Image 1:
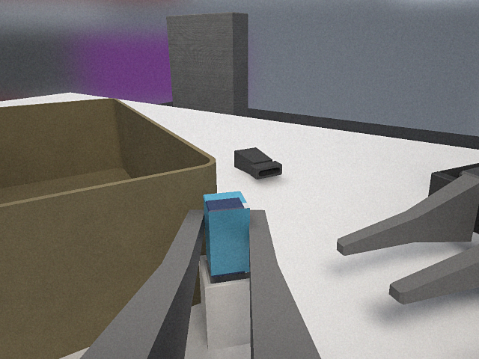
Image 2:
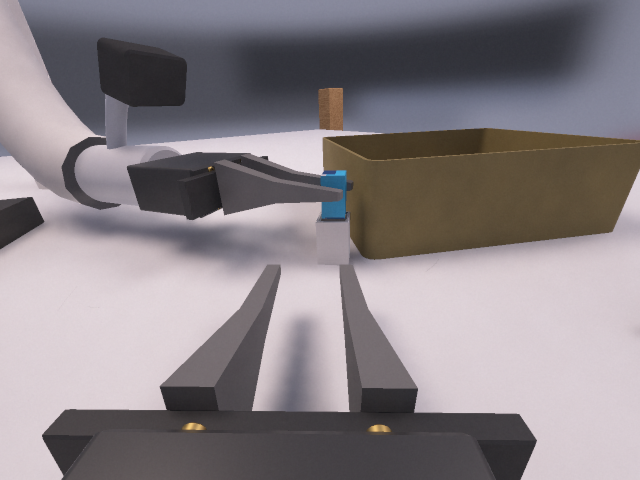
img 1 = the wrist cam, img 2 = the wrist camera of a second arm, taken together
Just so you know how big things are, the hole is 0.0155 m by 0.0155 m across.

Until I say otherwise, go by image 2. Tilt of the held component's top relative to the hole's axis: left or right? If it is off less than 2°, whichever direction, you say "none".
none
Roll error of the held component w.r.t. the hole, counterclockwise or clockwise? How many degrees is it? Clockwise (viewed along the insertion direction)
0°
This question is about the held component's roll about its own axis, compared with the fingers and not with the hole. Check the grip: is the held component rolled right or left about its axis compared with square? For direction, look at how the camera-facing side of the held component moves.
Right
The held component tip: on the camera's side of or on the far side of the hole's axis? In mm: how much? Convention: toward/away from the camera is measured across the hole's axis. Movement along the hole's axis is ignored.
0.0 mm
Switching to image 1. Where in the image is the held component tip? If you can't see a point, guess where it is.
(227, 264)
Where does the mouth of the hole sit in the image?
(227, 266)
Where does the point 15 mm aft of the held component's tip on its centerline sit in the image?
(226, 230)
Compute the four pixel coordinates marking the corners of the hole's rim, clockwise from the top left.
(205, 258), (242, 253), (251, 276), (210, 282)
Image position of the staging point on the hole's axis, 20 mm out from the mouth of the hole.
(226, 221)
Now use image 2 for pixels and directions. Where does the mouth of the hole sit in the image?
(333, 216)
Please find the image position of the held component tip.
(334, 215)
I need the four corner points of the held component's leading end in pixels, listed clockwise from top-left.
(325, 211), (345, 211), (344, 219), (322, 218)
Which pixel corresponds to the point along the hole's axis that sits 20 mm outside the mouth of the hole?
(333, 186)
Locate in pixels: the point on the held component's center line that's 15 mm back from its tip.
(334, 192)
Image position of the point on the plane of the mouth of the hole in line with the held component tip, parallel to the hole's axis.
(334, 216)
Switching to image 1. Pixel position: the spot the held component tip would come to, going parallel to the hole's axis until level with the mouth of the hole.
(227, 266)
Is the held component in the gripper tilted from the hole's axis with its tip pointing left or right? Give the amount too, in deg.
0°
